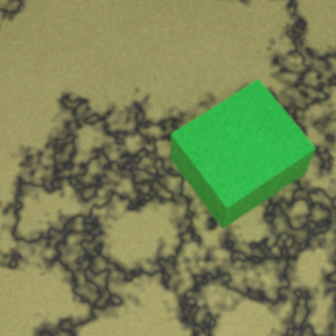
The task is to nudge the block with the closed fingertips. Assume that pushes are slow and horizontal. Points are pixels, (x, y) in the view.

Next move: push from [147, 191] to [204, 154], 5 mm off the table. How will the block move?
It slides, and turns clockwise by about 15° (seen from above).
